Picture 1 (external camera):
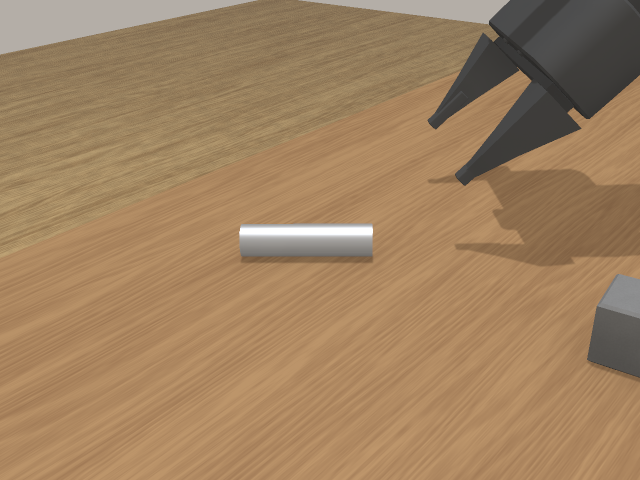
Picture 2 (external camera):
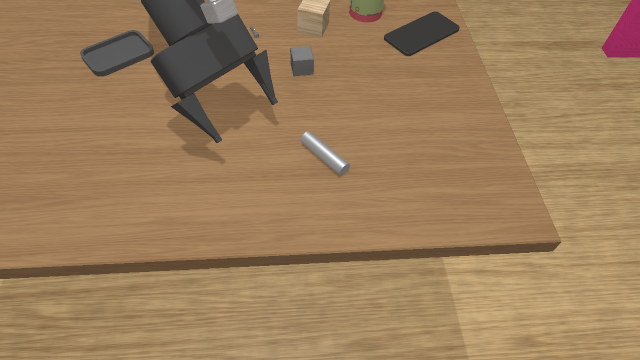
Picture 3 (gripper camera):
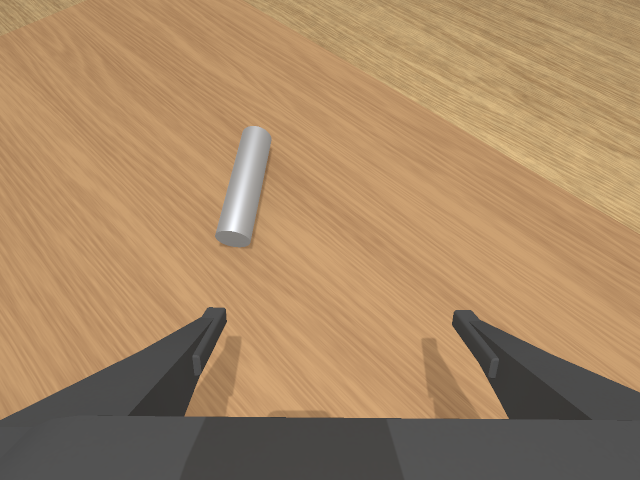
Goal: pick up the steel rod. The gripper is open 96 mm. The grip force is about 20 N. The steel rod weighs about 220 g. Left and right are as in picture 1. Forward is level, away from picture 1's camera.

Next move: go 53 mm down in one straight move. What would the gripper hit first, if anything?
The table
